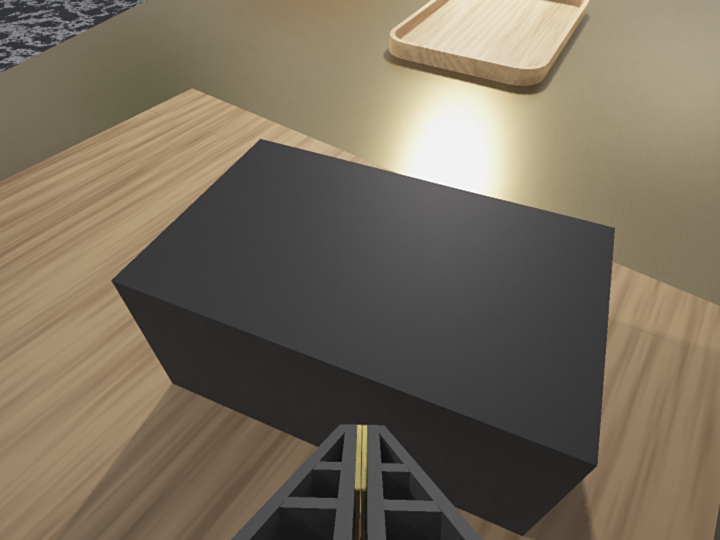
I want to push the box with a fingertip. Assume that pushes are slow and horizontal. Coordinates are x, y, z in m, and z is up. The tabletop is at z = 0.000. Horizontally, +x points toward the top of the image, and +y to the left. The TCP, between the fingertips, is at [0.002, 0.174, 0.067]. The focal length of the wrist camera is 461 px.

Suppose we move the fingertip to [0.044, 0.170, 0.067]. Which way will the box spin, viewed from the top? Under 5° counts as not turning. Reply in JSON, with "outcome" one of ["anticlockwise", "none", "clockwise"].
{"outcome": "none"}

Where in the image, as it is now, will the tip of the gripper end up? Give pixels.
[372, 319]

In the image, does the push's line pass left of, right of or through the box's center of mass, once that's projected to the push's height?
Through it
